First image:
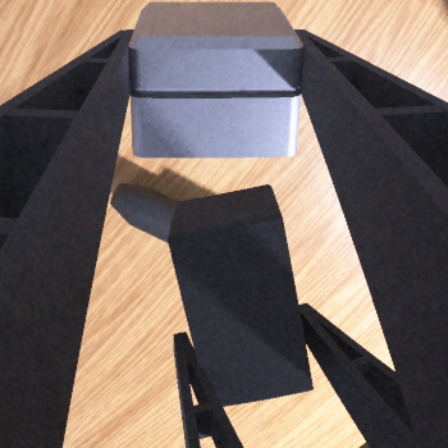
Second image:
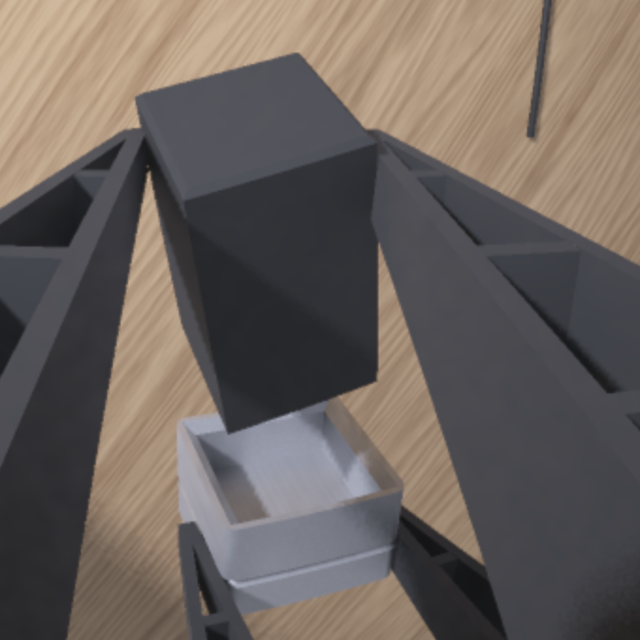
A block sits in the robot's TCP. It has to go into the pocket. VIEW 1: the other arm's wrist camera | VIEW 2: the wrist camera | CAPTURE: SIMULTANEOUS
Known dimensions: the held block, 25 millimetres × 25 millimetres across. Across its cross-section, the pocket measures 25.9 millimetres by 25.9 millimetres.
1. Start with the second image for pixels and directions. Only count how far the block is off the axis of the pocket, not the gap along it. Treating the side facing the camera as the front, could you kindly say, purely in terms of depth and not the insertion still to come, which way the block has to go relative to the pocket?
Toward the back

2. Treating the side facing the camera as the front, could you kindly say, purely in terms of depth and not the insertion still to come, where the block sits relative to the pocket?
In front of it

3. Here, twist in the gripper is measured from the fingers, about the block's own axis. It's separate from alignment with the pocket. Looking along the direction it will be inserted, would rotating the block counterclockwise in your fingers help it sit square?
No

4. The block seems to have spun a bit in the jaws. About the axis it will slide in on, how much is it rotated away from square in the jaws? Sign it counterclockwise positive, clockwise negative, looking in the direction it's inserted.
18°

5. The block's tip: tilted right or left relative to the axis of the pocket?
Right

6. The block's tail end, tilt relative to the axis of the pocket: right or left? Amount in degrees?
Left, 5°

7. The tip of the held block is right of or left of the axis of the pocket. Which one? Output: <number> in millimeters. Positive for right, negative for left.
-2

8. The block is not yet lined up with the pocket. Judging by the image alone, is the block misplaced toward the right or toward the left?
Toward the left

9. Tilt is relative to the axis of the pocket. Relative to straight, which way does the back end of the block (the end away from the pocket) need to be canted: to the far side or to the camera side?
Far side

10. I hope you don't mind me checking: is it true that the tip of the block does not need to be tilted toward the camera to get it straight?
No
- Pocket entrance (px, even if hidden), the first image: [212, 123]
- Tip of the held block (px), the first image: [223, 207]
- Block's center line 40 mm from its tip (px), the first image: [253, 348]
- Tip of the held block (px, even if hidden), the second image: [276, 357]
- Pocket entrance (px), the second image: [285, 454]
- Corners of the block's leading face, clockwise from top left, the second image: [188, 331], [313, 291], [370, 383], [232, 431]
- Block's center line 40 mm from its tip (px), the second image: [253, 167]
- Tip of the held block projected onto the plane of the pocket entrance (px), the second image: [271, 458]
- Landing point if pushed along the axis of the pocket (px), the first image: [225, 123]

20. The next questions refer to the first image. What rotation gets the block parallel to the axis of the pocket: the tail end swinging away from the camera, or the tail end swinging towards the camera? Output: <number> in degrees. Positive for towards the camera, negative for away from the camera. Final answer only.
-14

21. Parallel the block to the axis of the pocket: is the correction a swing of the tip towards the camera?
Yes

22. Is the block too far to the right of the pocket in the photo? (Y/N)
Y

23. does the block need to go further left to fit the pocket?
yes
